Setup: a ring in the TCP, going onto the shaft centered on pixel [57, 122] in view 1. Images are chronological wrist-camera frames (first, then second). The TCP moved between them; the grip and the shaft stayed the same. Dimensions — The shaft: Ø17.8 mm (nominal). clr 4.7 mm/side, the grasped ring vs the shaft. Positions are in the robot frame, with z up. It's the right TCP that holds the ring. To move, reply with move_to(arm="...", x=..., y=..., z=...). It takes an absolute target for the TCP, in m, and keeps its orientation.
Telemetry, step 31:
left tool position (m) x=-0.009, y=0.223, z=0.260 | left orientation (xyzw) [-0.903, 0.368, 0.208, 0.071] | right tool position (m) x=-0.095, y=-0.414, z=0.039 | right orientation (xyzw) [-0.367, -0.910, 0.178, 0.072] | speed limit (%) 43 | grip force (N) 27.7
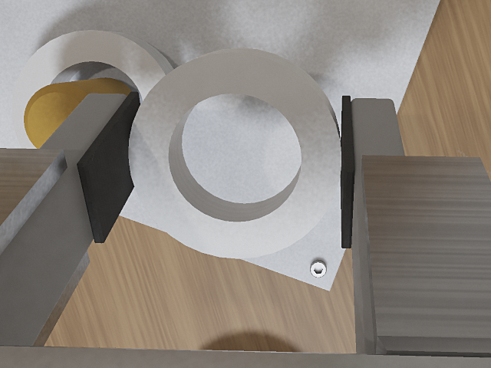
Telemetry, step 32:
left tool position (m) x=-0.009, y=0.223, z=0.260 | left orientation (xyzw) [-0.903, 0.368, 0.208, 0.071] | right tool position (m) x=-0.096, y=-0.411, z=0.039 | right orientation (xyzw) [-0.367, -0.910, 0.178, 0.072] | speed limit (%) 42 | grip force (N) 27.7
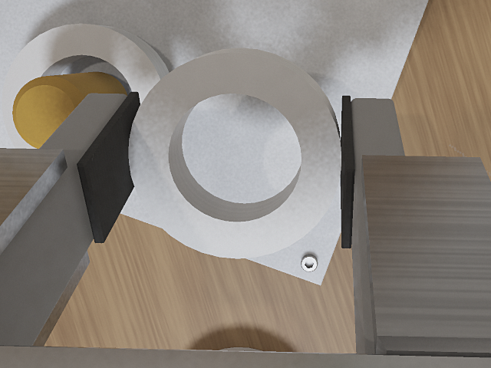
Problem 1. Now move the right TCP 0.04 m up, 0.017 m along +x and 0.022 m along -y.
move_to(arm="right", x=-0.079, y=-0.433, z=0.079)
